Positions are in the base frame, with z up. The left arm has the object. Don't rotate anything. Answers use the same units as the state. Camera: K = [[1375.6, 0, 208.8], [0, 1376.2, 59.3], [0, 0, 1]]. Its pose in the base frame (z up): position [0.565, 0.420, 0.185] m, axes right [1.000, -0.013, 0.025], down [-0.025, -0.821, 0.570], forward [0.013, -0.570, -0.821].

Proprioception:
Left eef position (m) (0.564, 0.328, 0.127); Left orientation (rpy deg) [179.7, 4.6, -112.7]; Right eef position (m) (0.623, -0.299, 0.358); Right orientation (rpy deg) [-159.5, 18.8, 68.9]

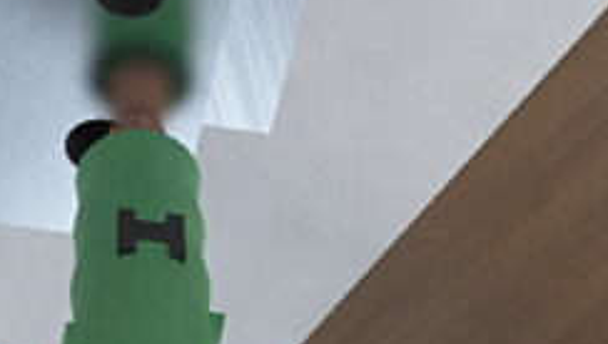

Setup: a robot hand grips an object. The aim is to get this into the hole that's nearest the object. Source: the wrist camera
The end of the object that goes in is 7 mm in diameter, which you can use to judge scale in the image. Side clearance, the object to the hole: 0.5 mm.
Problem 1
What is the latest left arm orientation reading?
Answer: [179.7, 4.6, -112.7]
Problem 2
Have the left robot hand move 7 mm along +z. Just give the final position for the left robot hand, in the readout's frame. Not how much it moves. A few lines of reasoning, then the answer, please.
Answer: Now at (0.564, 0.328, 0.127)
Move by (0.000, 0.000, 0.007)
x: 0.564 + 0.000 = 0.564
y: 0.328 + 0.000 = 0.328
z: 0.127 + 0.007 = 0.134
Answer: (0.564, 0.328, 0.134)
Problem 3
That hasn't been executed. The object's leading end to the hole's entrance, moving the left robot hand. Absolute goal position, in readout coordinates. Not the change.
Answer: (0.560, 0.326, 0.126)
